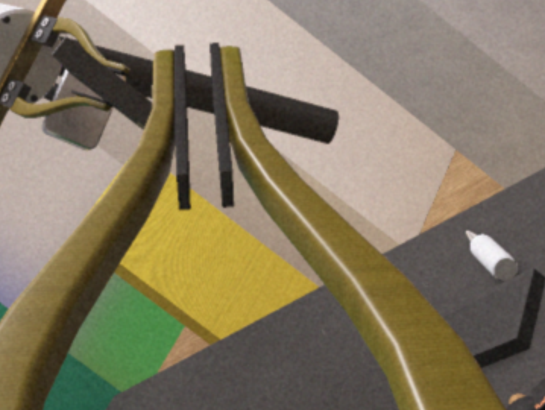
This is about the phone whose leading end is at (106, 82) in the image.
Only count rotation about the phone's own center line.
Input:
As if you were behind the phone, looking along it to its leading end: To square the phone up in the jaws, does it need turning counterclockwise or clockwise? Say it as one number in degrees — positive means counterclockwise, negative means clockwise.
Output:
-12

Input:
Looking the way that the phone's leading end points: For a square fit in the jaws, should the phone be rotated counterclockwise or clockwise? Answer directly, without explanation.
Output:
Clockwise

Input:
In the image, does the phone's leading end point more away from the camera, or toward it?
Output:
Toward

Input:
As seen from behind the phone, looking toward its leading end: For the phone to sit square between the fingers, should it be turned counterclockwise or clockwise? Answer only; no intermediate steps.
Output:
Clockwise
